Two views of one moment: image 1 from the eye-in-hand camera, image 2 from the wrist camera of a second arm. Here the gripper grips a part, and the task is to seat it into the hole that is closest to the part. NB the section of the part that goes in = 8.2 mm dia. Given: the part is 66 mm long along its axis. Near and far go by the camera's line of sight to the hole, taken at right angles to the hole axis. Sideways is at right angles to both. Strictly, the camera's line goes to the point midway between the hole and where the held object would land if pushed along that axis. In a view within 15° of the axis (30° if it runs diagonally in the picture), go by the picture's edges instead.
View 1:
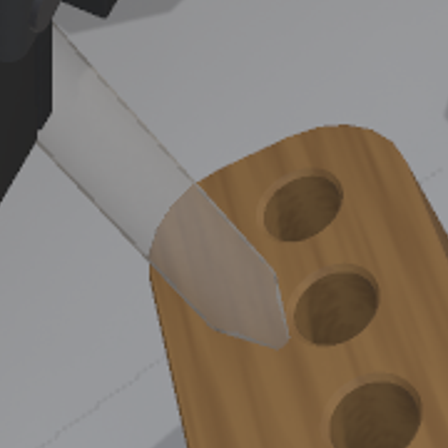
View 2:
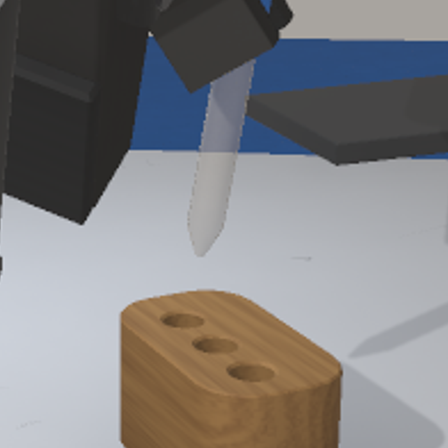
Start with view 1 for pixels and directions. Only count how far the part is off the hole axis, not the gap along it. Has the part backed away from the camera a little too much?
Yes
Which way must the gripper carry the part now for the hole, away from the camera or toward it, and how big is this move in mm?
Toward the camera, 2 mm.
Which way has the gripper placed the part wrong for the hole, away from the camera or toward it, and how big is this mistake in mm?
Away from the camera, 2 mm.
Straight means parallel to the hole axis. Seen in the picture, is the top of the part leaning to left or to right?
left
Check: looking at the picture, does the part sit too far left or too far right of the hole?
Too far left
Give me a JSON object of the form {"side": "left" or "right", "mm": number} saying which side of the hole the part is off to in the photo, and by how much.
{"side": "left", "mm": 3}
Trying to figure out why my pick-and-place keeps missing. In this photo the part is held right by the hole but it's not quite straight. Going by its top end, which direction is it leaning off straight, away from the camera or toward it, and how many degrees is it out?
Away from the camera, 6.8°
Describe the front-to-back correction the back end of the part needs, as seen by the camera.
Leaning toward the camera
